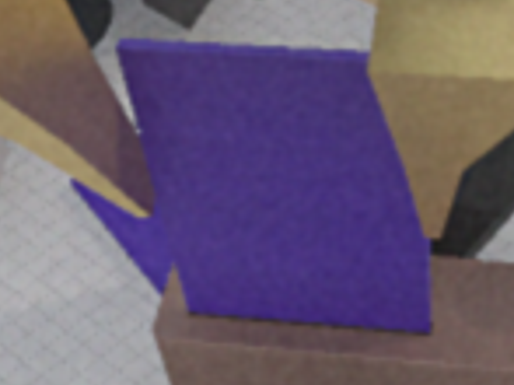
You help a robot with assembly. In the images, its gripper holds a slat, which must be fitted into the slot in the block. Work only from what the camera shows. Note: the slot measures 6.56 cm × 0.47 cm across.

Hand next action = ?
It's lined up and straight, so slide it straight in.
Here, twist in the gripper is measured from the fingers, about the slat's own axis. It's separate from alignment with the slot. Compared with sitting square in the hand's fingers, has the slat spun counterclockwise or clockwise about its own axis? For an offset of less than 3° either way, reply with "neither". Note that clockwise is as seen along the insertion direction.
neither
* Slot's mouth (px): (308, 319)
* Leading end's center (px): (308, 316)
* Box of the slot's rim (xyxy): [186, 302, 433, 336]
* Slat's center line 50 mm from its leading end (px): (286, 167)
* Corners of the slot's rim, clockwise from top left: (191, 302), (433, 322), (431, 336), (186, 315)
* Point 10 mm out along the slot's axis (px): (305, 293)
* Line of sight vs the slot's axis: 42°
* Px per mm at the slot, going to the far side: 2.8
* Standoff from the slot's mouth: 1.0 mm
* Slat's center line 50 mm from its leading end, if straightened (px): (286, 167)
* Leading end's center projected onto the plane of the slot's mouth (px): (308, 319)
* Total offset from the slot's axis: 0.0 mm
